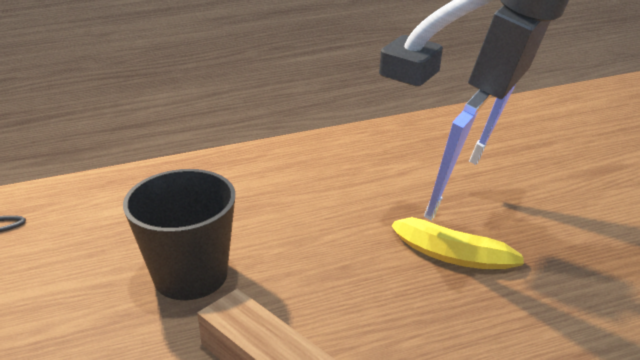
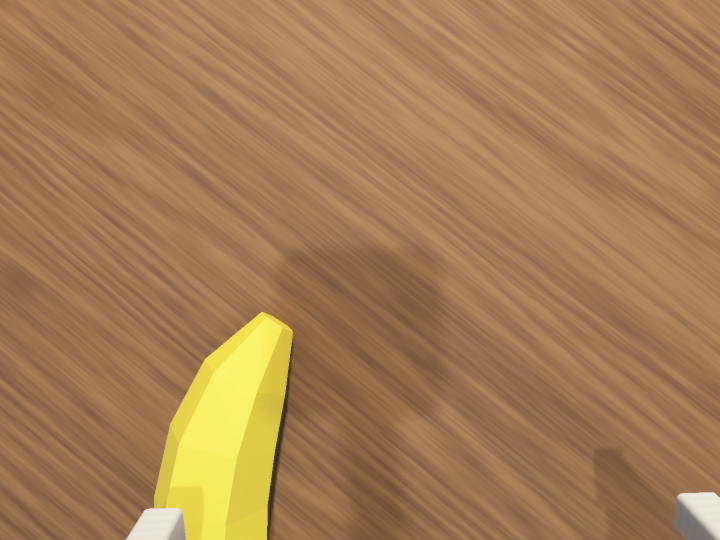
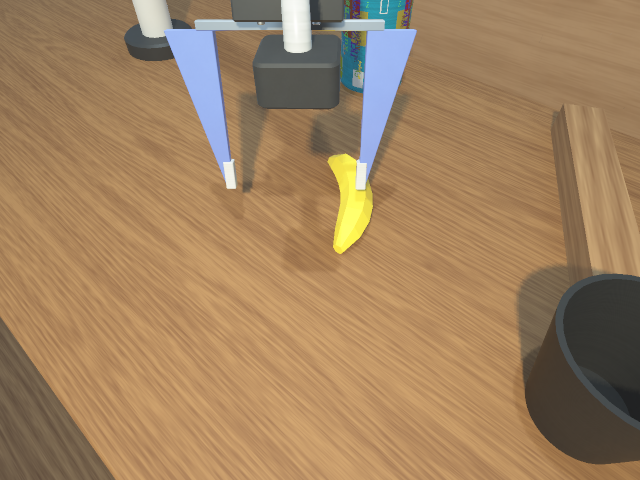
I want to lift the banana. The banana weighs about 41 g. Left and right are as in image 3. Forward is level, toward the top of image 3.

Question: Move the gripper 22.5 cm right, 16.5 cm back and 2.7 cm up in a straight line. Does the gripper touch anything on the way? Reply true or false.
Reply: true
